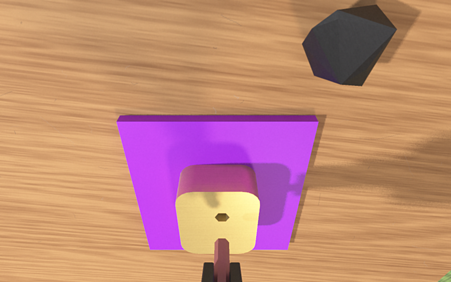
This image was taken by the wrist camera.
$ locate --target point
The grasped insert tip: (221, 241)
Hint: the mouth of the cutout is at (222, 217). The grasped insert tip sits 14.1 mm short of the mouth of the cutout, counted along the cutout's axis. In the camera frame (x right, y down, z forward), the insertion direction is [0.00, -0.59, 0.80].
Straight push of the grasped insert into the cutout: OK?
Yes. It's lined up and straight, so slide it straight in.

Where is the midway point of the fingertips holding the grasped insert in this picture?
(221, 273)

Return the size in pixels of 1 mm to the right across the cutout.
1.9

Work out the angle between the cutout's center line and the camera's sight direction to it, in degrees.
52 degrees

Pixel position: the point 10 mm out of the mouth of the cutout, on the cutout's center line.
(222, 233)

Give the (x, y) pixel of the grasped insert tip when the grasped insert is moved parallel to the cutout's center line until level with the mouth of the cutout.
(221, 217)
